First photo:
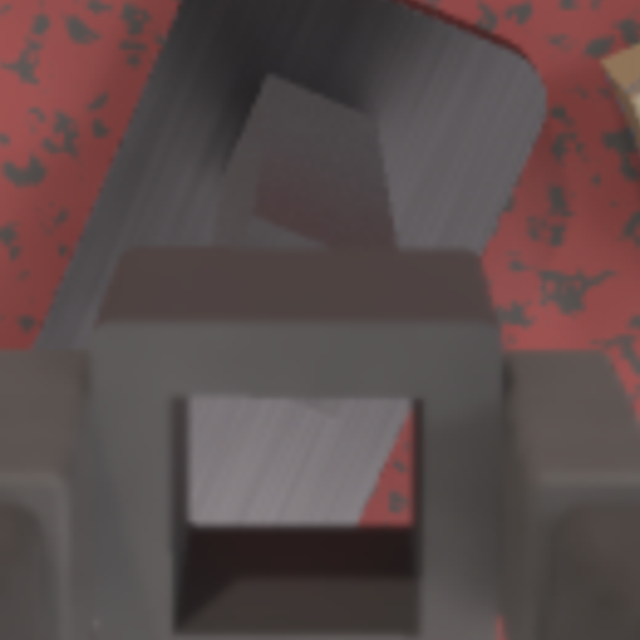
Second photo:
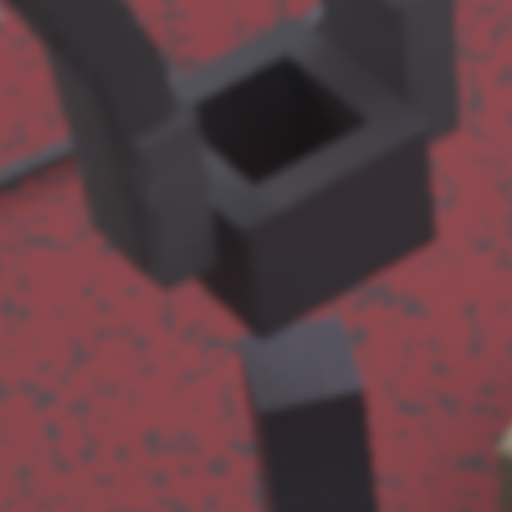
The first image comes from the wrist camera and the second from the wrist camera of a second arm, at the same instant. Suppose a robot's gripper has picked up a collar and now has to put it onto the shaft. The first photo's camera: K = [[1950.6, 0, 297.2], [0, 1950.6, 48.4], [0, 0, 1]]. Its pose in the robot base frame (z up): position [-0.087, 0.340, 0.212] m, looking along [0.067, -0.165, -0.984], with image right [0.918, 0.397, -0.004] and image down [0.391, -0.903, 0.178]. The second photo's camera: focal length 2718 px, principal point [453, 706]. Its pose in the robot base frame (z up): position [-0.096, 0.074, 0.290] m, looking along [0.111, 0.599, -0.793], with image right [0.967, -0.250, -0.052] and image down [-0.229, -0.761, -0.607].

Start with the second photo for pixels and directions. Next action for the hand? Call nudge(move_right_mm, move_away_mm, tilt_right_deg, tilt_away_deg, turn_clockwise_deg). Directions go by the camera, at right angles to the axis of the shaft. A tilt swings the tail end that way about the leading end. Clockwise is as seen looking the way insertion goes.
nudge(-0.6, 0.3, 1, 0, 23)
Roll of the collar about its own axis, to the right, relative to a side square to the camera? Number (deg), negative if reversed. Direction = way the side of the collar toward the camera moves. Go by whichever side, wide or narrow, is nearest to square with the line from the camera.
30
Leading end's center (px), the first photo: [300, 419]
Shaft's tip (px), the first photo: [296, 318]
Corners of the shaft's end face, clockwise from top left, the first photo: [253, 215], [403, 278], [338, 419], [190, 358]
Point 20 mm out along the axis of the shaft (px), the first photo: [294, 411]
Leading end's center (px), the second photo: [287, 233]
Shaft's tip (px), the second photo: [300, 362]
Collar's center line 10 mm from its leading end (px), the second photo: [277, 164]
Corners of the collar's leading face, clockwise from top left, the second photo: [135, 227], [311, 129], [442, 239], [261, 345]
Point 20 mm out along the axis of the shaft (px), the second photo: [282, 233]
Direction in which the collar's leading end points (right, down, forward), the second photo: [0.06, 0.60, 0.80]
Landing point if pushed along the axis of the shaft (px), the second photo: [305, 363]
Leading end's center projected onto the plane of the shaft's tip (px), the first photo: [301, 324]
